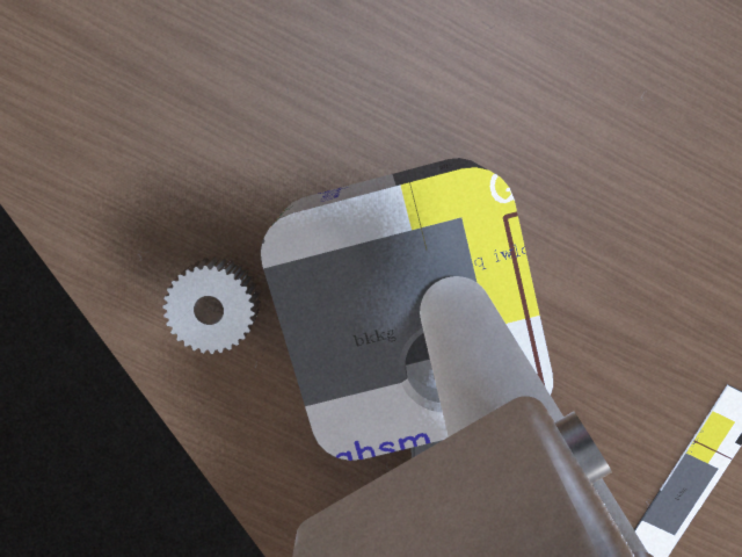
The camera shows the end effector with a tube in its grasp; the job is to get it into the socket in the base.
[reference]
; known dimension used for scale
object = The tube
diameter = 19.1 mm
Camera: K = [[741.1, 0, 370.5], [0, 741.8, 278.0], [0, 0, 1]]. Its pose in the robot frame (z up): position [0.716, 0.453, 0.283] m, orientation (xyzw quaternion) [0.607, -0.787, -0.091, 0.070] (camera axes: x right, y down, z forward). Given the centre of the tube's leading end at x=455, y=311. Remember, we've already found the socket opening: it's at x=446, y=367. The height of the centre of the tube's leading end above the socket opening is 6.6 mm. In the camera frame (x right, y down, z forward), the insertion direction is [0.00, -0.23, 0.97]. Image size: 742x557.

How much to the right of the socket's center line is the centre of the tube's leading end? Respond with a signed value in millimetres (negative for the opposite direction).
7.3

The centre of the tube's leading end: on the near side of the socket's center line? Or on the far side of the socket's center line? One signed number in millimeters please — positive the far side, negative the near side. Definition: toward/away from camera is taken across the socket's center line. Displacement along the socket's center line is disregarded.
-16.8

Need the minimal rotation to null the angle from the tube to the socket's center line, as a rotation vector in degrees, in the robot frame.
[0, 0, 0]

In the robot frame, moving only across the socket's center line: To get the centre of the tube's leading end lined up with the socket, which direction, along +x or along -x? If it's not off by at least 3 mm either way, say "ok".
-x

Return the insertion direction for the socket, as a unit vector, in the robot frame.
[0.00, 0.00, -1.00]

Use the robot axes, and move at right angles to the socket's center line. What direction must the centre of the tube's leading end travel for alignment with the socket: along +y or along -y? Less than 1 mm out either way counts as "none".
+y

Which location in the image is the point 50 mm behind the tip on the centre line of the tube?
x=483, y=378

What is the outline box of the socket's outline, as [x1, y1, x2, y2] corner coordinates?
[405, 328, 487, 405]

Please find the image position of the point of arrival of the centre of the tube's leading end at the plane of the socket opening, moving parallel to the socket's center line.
x=453, y=304
